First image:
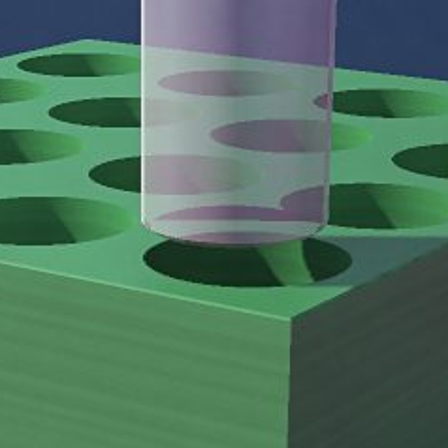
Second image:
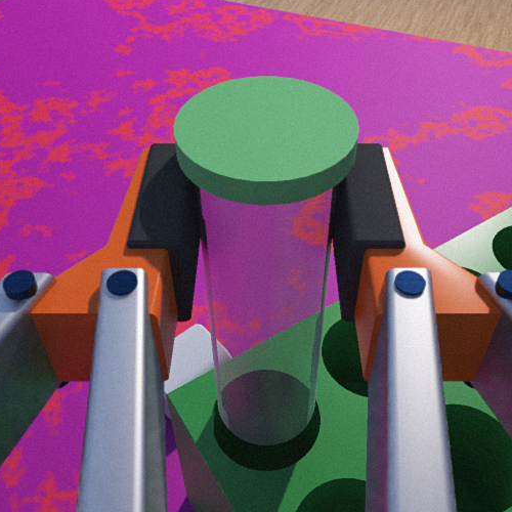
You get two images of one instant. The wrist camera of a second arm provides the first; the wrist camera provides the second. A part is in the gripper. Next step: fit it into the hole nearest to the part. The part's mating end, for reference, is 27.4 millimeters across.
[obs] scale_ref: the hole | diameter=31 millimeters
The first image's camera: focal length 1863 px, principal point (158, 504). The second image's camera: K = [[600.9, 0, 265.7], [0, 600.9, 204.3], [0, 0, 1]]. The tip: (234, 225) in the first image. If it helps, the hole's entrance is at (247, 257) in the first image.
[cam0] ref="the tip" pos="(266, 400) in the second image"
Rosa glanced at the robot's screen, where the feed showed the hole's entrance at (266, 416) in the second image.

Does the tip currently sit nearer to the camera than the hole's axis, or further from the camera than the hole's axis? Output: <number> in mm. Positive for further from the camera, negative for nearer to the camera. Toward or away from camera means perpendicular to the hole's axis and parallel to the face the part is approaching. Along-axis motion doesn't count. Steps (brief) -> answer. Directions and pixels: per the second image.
The second image: tip at (266, 400), hole at (266, 416)
The first image: tip at (234, 225), hole at (247, 257)
Let g be the gap along the axis, d the offset away from the second image's camera, and s the offset to the right in the second image
s ≈ 0.1 mm
In the second image it looks 4.4 mm out along the axis: 0.48 g + 0.88 d = 4.4
In the first image it looks 4.7 mm out along the axis: 0.96 g - 0.11 d + 0.24 s = 4.7
Solving: g = 5.1 mm, d = 2.2 mm
Answer: +2.2
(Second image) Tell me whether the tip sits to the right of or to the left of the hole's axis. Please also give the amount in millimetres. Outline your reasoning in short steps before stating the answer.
Tip at (266, 400), hole at (266, 416)
Gap along the axis ≈ 5.1 mm
Pushed straight in, it lands at (266, 409)
Its miss has a component of 0.3 px to the right
Scale that way ≈ 3.5 px/mm
Offset = 0.3 / 3.5 = 0.1 mm
Answer: 0.1 mm right
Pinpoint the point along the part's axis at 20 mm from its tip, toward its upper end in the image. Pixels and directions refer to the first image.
(236, 89)
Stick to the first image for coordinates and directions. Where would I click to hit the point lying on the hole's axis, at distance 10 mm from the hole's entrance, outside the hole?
(249, 191)
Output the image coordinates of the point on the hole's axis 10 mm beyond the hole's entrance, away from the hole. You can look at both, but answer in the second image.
(265, 398)
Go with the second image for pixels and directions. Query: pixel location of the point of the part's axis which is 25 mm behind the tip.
(266, 348)
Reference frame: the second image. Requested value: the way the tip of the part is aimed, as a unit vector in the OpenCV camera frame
[0.00, 0.75, 0.67]
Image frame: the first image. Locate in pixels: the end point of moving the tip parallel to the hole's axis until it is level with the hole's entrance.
(233, 259)
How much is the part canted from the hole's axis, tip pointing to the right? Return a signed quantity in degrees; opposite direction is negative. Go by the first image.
0
